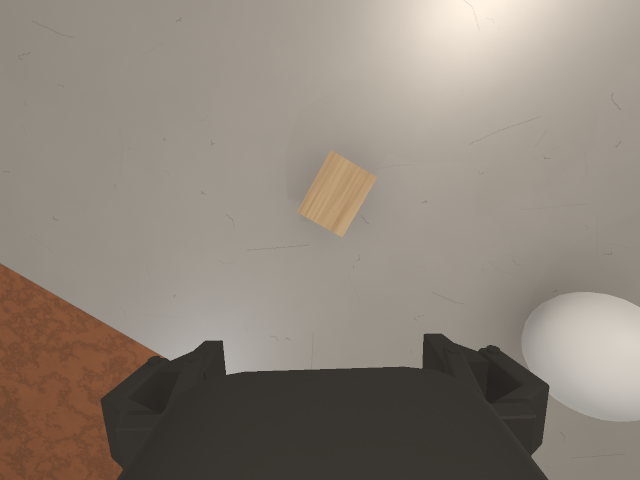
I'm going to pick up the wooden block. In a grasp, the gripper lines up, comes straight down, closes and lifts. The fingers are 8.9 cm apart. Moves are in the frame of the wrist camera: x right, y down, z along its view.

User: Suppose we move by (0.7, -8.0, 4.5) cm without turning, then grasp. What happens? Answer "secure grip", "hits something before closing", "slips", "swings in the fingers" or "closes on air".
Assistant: secure grip

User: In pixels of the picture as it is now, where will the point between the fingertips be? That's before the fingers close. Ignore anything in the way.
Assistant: (334, 195)

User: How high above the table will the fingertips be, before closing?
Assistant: 1.2 cm
